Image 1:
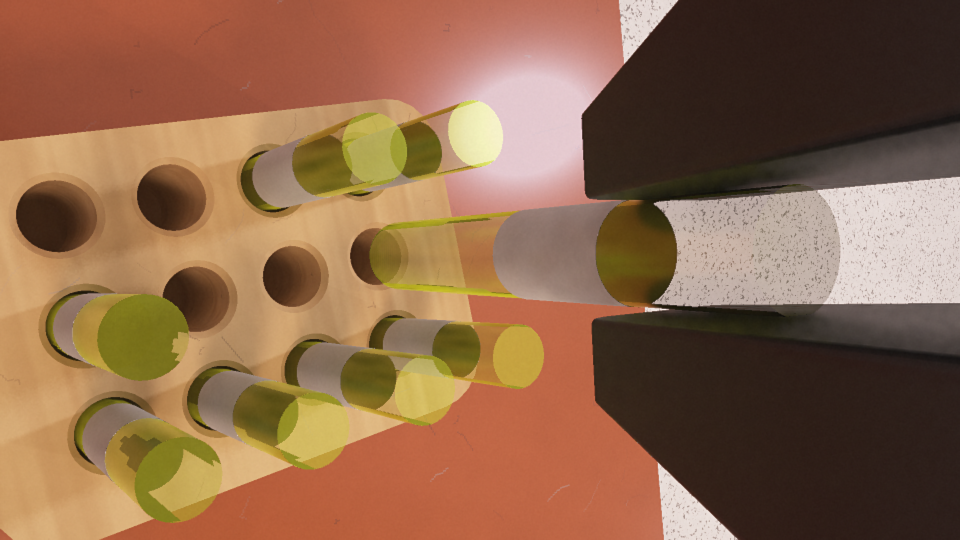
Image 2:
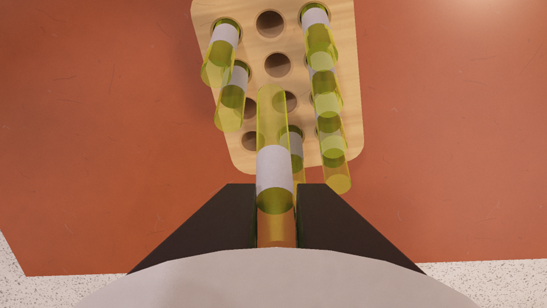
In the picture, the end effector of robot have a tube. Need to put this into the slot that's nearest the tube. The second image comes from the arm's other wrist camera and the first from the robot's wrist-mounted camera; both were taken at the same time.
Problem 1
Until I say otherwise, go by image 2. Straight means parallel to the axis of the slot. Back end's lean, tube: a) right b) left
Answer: a
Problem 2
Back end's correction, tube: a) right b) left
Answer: b
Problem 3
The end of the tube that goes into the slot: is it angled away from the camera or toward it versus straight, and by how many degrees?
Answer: Toward the camera, 4°
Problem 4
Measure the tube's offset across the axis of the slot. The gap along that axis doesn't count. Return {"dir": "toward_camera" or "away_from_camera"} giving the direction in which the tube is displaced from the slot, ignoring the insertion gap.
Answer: {"dir": "toward_camera"}
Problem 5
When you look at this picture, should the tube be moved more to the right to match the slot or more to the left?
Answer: right
